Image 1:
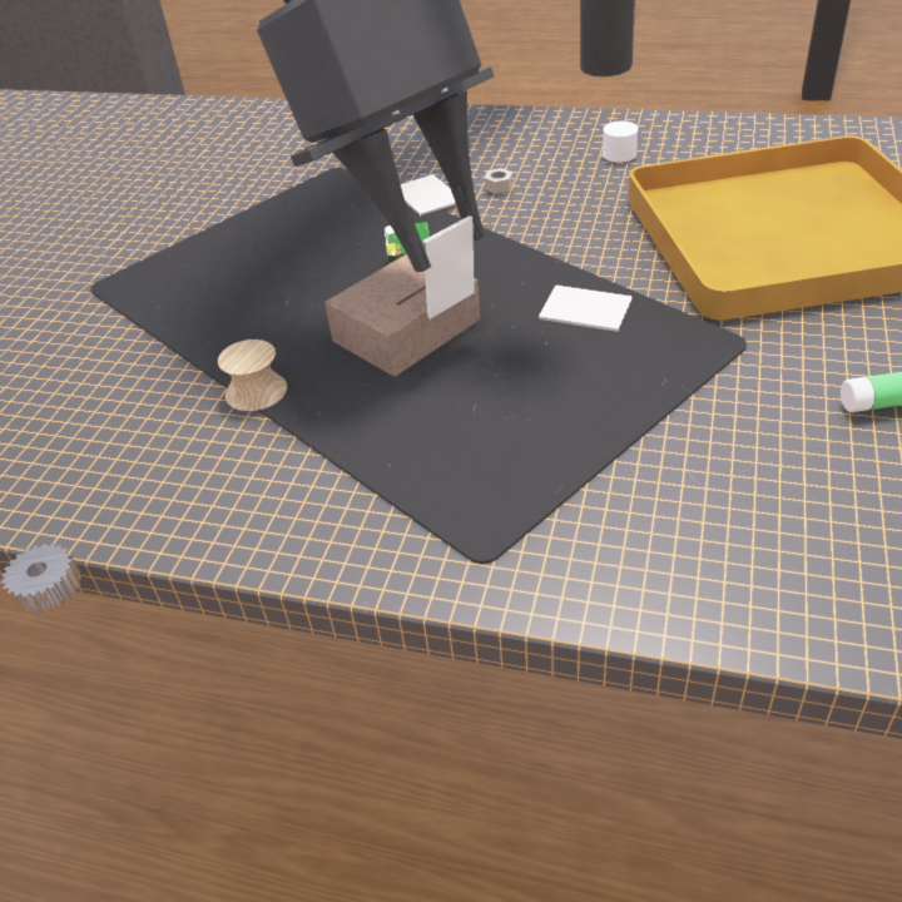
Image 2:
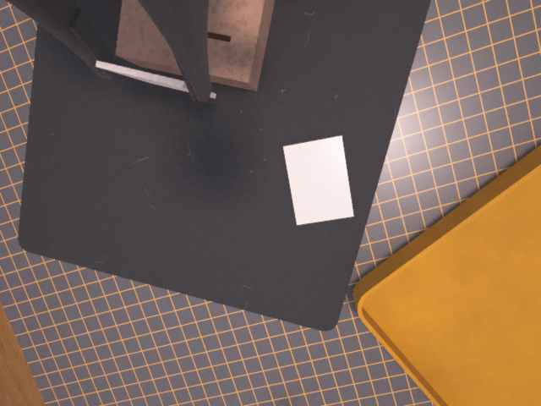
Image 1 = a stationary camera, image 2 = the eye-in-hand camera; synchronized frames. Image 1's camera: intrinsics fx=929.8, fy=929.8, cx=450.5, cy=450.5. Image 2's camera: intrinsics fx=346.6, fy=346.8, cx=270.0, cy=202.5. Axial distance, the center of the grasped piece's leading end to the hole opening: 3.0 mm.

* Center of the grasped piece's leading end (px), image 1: x=451, y=305
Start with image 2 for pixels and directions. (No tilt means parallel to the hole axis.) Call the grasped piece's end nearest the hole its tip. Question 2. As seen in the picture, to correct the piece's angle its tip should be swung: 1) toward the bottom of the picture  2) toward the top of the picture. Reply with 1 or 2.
1
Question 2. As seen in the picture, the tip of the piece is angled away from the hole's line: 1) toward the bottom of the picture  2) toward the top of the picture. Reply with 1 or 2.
2
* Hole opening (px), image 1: x=418, y=291
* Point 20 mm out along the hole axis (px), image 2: x=183, y=18
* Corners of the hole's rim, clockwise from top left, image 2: x=164, y=23, x=231, y=36, x=230, y=42, x=163, y=28
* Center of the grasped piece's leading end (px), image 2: x=183, y=88
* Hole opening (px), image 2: x=197, y=32
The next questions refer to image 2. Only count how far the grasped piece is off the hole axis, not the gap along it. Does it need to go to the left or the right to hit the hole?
right
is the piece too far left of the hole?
yes
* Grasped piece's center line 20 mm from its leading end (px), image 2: x=168, y=83
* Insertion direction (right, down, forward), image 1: [0.08, 0.73, 0.68]
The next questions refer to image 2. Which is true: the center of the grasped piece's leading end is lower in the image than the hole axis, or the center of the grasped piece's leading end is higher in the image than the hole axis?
Lower
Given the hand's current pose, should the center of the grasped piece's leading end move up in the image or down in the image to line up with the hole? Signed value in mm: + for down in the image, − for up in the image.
-28
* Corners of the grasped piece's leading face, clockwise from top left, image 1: x=427, y=317, x=471, y=291, x=474, y=293, x=430, y=318
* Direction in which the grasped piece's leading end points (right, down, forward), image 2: [0.10, -0.21, 0.97]
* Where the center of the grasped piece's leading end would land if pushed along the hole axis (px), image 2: x=185, y=89
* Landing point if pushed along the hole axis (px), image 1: x=451, y=309
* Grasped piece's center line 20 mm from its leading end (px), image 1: x=450, y=275
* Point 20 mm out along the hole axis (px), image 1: x=415, y=262
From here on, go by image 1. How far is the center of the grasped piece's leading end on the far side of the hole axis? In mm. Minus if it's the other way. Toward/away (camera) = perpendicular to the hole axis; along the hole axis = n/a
-23
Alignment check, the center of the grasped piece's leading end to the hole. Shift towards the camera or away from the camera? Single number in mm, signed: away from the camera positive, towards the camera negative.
23
